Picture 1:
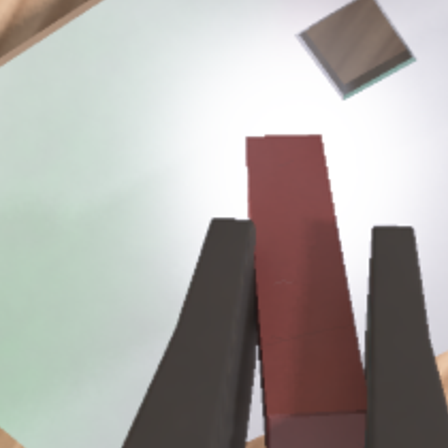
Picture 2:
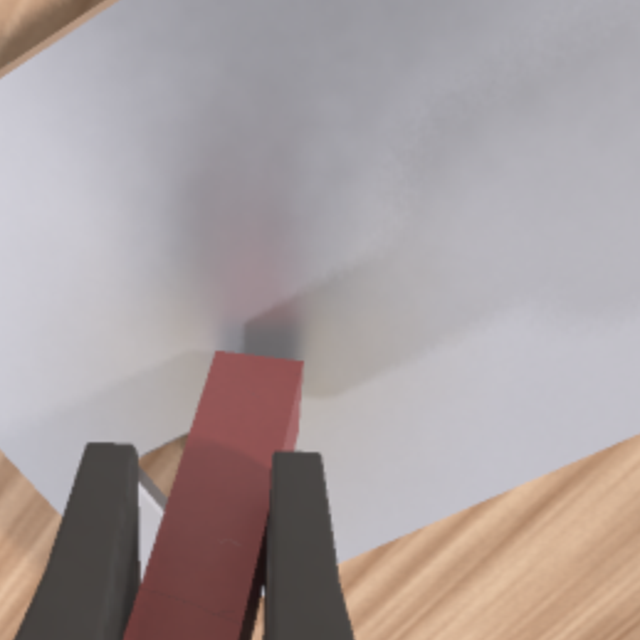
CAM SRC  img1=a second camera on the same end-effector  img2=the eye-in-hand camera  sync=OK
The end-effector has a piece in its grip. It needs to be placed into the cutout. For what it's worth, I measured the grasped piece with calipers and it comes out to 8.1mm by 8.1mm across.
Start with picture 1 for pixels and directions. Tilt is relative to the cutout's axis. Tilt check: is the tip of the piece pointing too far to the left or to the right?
left

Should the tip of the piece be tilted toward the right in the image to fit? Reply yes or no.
yes

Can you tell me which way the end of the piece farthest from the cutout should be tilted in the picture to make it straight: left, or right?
Left

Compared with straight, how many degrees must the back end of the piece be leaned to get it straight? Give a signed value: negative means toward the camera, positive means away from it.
+1.6°

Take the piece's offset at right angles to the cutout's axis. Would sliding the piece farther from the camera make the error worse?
Yes

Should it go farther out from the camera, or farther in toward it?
Farther in toward the camera, 13.2 mm.

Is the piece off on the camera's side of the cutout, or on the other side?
the other side

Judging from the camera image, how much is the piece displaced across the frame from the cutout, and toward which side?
7.0 mm toward the left

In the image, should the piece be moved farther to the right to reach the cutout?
Yes

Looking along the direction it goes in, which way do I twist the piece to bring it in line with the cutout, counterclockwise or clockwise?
Twist it 34.7° counterclockwise.

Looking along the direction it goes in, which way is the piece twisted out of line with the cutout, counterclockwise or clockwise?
It's twisted 34.7° clockwise out of line.

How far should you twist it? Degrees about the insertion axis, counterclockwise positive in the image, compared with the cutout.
+34.7
